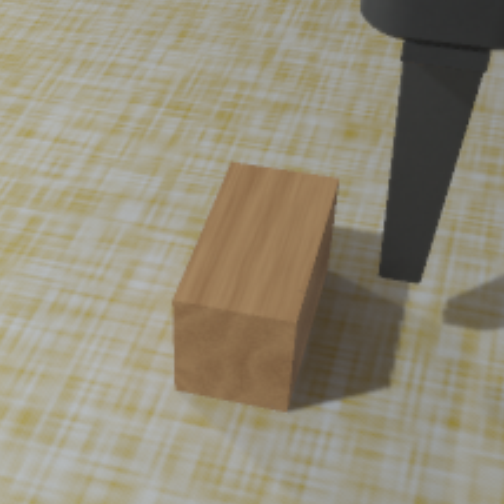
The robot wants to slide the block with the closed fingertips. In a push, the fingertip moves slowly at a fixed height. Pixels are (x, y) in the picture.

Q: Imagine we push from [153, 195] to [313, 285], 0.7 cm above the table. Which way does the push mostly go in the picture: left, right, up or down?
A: right

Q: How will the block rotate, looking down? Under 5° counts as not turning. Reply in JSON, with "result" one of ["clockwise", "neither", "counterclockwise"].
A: {"result": "clockwise"}
